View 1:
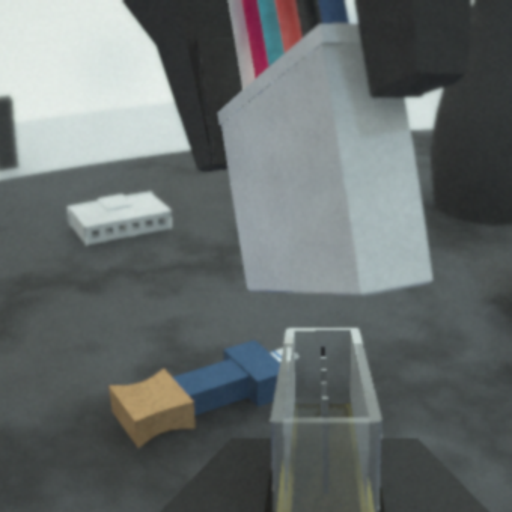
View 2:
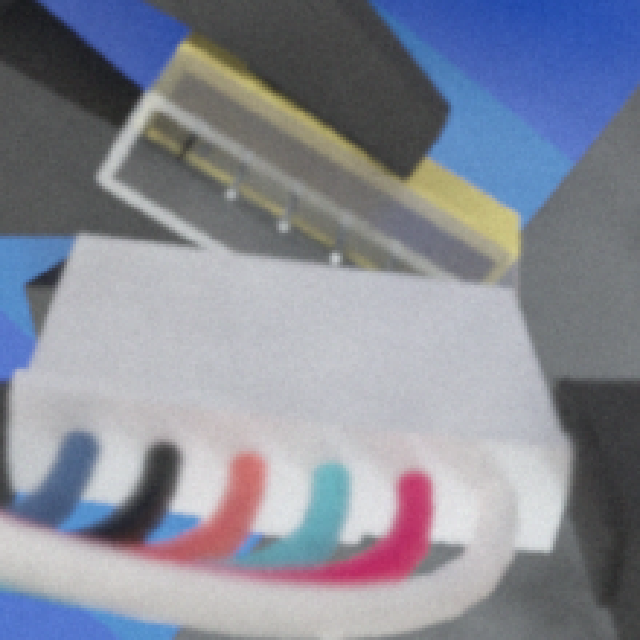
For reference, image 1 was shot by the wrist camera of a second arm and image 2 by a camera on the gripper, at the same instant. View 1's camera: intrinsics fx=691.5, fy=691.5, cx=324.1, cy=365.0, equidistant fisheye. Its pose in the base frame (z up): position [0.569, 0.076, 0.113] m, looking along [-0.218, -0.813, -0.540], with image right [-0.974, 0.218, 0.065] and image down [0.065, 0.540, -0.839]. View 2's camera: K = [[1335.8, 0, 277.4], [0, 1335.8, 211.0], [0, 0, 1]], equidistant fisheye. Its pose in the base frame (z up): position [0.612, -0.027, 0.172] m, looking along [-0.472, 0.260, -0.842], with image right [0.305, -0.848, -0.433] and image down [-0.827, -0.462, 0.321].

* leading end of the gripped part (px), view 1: [323, 287]
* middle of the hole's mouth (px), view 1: [324, 364]
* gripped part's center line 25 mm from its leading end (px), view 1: [293, 96]
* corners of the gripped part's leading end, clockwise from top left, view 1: [247, 291], [299, 281], [433, 283], [361, 296]
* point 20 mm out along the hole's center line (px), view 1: [323, 211]
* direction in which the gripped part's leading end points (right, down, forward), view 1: [0.15, 0.97, 0.19]
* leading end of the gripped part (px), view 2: [290, 303]
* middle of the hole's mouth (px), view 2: [307, 249]
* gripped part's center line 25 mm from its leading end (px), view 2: [290, 452]
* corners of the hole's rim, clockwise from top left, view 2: [153, 106], [502, 320], [450, 383], [111, 178]
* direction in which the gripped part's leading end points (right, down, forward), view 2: [0.01, -0.37, 0.93]
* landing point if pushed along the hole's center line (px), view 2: [307, 249]
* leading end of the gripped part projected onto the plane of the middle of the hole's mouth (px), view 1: [323, 364]
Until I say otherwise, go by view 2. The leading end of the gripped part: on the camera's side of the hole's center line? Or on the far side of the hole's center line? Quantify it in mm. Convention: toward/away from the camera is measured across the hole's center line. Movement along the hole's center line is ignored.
0 mm
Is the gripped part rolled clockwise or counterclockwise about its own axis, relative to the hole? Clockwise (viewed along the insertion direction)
counterclockwise
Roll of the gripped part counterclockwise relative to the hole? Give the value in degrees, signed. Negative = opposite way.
23
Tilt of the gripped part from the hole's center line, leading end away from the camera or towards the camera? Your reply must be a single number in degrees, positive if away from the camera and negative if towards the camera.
7
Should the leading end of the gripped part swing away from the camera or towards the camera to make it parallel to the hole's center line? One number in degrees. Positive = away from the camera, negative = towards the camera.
-7
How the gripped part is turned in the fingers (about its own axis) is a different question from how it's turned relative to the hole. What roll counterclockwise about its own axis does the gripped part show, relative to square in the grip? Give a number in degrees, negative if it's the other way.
-8
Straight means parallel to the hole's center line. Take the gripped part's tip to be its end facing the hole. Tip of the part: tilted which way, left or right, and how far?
8° to the left
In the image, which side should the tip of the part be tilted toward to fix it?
Right
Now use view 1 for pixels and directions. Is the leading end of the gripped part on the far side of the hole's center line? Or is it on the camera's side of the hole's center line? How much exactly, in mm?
0 mm
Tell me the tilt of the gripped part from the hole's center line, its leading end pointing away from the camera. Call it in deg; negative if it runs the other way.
-6
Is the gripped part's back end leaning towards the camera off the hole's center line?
no
